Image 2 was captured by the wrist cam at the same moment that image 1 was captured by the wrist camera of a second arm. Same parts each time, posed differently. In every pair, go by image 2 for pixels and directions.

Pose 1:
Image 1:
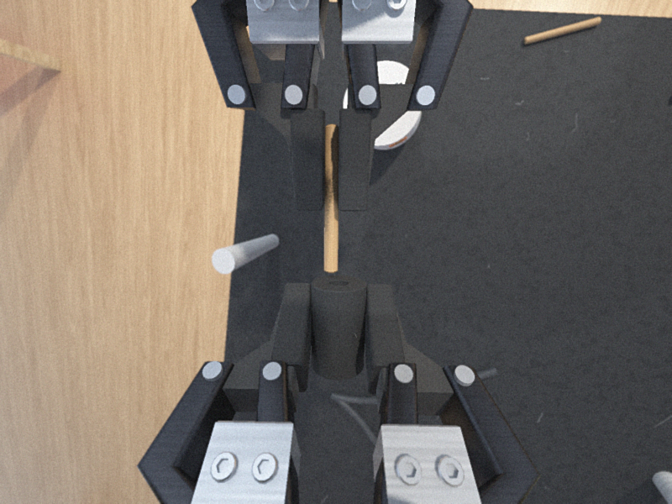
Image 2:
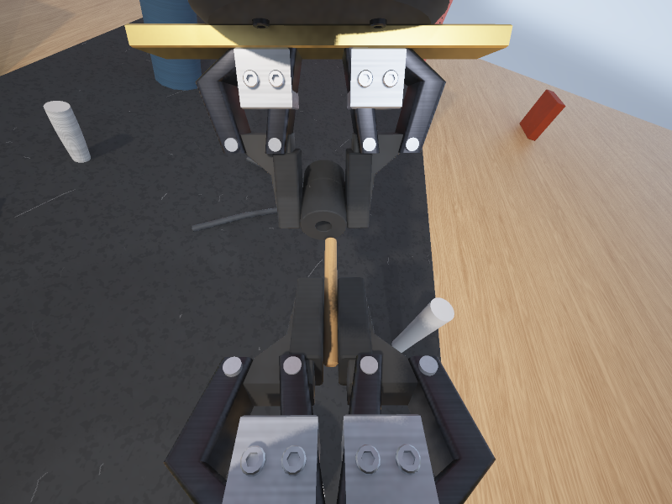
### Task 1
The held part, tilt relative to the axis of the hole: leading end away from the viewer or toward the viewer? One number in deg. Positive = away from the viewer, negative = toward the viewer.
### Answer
0

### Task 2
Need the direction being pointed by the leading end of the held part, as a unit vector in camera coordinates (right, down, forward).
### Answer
[-0.01, -0.81, 0.58]

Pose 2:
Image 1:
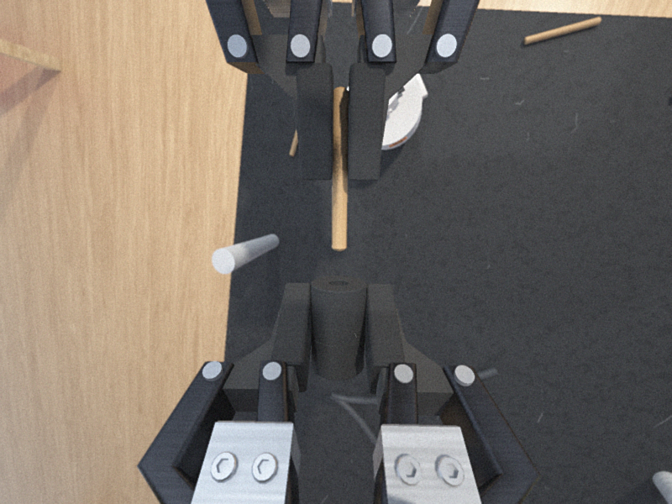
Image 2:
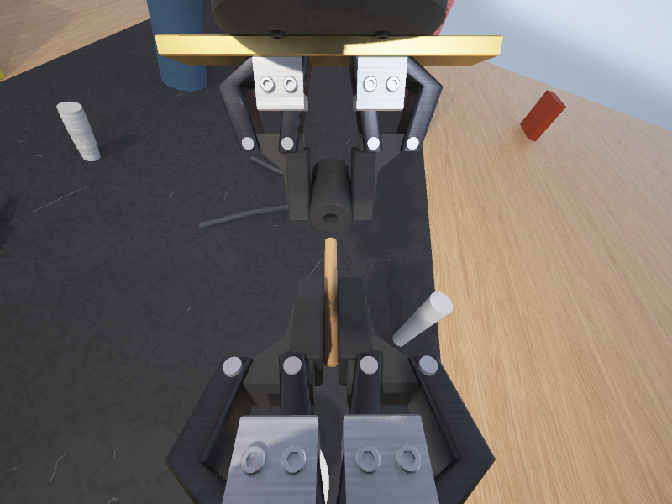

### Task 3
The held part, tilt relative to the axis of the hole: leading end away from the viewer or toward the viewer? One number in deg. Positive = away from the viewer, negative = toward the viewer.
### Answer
0

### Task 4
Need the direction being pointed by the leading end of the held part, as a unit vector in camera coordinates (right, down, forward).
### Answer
[-0.01, -0.81, 0.58]
